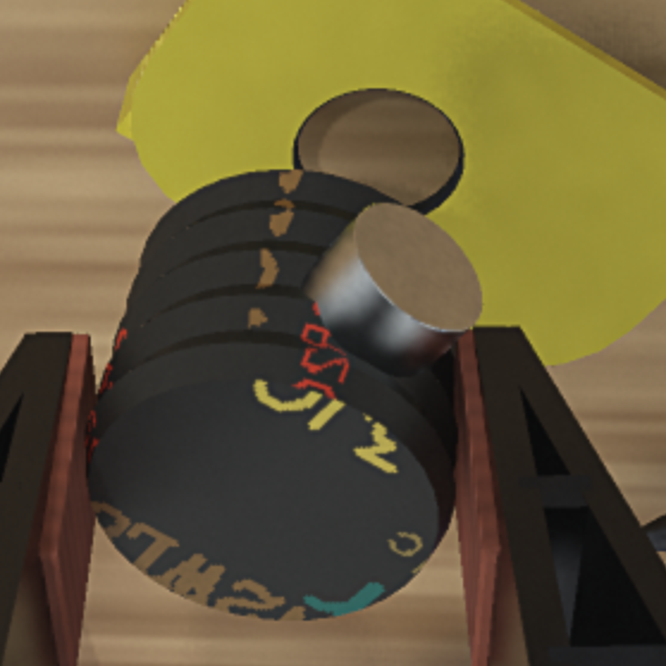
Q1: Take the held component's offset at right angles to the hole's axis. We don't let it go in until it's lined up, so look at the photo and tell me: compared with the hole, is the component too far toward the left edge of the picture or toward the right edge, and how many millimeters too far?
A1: Toward the left edge, 5.8 mm
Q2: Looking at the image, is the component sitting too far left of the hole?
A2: Yes
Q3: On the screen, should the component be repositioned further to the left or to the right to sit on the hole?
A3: It should be repositioned further to the right.
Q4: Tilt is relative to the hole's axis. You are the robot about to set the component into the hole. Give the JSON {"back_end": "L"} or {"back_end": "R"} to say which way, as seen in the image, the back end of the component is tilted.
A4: {"back_end": "L"}
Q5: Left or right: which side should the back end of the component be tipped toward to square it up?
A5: Right
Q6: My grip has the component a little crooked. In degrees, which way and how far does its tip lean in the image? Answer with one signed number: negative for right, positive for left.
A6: -4°
